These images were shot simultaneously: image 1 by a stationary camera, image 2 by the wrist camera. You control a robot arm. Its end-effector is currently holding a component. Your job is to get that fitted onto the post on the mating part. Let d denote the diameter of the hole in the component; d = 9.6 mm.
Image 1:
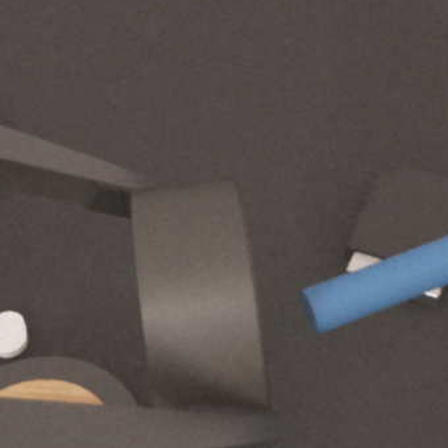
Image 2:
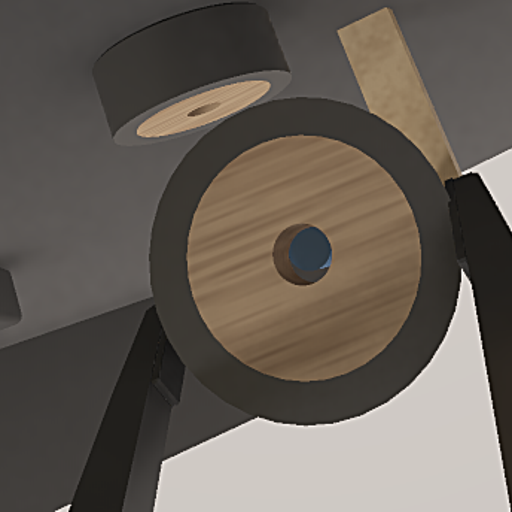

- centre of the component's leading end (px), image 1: (253, 306)
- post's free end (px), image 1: (308, 312)
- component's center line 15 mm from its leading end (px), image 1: (175, 318)
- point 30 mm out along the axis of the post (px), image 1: (161, 368)
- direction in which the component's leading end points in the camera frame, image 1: [0.98, -0.13, 0.12]
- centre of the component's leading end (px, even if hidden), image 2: (315, 254)
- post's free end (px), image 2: (308, 246)
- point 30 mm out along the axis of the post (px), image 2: (246, 260)
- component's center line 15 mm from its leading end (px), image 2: (305, 254)
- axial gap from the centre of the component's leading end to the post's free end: 9.5 mm
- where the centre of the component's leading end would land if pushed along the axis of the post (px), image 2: (331, 250)
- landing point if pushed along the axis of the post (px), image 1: (299, 289)

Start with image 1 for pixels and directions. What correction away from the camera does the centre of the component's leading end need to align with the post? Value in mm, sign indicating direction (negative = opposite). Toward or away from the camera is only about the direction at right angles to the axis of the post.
-0.5

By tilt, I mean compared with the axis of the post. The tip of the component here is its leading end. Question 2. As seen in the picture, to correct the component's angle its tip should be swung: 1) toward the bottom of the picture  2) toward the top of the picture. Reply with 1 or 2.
2

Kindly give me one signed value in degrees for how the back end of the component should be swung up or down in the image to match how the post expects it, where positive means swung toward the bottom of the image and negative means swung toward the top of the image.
+11.8°

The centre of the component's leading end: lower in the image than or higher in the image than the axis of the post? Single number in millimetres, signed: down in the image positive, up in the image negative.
-4.7

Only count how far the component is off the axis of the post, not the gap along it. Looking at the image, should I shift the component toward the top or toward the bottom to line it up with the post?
Shift it toward the bottom of the image.

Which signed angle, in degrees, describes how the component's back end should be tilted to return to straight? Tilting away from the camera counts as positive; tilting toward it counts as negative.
-7.5°

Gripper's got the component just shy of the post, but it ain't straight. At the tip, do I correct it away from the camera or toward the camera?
Away
